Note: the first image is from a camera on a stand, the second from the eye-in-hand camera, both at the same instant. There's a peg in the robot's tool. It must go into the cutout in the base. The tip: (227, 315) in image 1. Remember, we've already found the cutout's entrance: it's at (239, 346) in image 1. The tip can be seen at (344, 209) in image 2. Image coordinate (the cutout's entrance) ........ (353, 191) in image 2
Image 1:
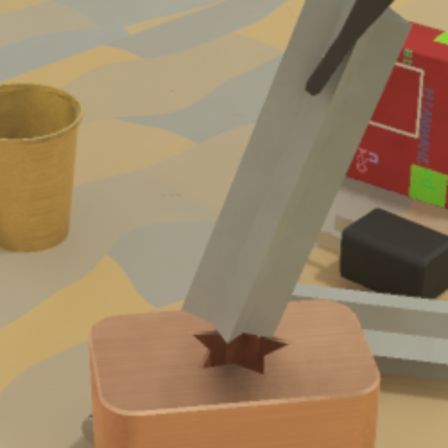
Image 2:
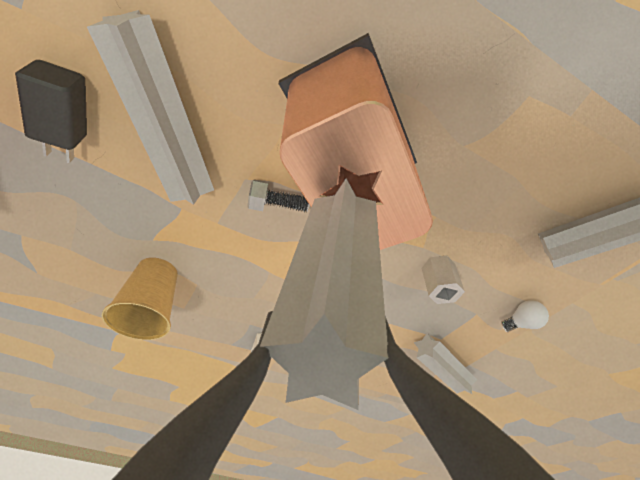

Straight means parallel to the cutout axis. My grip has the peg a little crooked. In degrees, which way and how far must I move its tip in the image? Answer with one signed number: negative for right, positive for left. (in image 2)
4°
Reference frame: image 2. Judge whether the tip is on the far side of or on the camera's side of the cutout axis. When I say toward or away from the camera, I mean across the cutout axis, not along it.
far side
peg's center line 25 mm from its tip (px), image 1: (257, 244)
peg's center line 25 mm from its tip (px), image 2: (341, 231)
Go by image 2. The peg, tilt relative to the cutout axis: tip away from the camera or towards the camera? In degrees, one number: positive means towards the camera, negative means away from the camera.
-19
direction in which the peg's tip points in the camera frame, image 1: [-0.37, 0.72, 0.58]
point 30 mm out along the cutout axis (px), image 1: (240, 255)
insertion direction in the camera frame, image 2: [0.00, -0.69, 0.72]
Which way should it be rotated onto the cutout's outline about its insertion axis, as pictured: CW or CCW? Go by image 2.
CCW
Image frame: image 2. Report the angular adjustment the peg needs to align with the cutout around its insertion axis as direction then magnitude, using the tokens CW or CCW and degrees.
CCW 27
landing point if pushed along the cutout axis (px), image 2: (344, 200)
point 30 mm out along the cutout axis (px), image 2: (358, 235)
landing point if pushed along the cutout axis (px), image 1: (226, 335)
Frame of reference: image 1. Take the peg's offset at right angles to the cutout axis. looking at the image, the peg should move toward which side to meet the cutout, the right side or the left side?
the right side
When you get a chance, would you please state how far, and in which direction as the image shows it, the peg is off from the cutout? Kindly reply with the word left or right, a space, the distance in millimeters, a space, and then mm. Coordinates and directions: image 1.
left 3.6 mm
